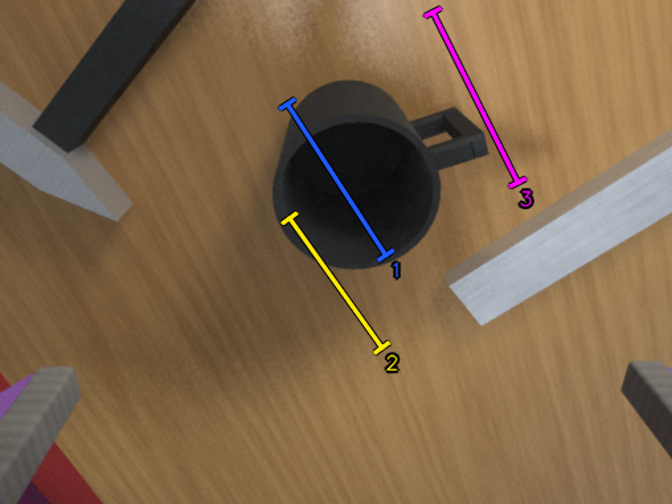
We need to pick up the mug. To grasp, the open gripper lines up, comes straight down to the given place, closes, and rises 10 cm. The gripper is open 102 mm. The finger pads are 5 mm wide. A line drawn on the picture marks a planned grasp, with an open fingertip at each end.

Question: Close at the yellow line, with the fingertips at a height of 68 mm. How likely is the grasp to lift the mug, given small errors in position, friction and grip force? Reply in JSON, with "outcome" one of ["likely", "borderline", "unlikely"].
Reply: {"outcome": "unlikely"}
